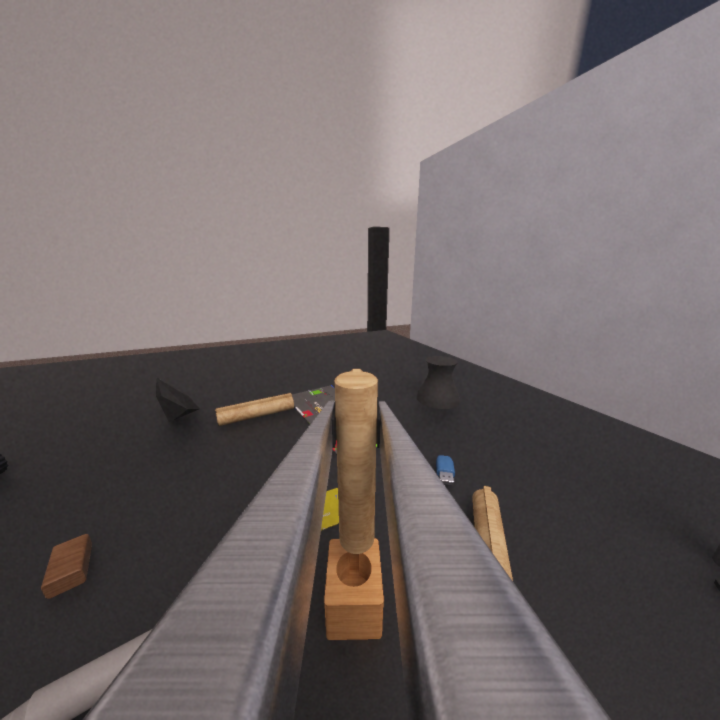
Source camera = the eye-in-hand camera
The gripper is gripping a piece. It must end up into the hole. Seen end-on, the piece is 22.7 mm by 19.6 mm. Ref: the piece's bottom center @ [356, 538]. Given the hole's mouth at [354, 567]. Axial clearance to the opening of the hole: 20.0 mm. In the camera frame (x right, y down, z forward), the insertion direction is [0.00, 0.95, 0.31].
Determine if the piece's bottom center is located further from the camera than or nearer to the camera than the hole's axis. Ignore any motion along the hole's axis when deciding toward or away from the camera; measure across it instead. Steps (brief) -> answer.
Bottom at [356, 538], hole at [354, 567]
Gap along the axis ≈ 20.0 mm
Pushed straight in, it lands at [356, 564]
Its miss has a component of 3.5 px further from the camera
Scale that way ≈ 1.73 px/mm
Offset = 3.5 / 1.73 = 2.0 mm
=> Further

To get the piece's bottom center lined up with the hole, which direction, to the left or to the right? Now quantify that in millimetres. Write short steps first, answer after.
Bottom at [356, 538], hole at [354, 567]
Gap along the axis ≈ 20.0 mm
Pushed straight in, it lands at [356, 564]
Its miss has a component of 2.9 px to the right
Scale that way ≈ 1.72 px/mm
Offset = 2.9 / 1.72 = 1.7 mm
=> 1.7 mm left

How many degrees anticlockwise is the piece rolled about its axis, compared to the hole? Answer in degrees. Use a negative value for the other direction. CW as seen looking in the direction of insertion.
-1

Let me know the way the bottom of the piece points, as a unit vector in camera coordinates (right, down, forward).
[0.00, 0.95, 0.31]

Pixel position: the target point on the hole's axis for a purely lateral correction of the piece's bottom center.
[353, 541]
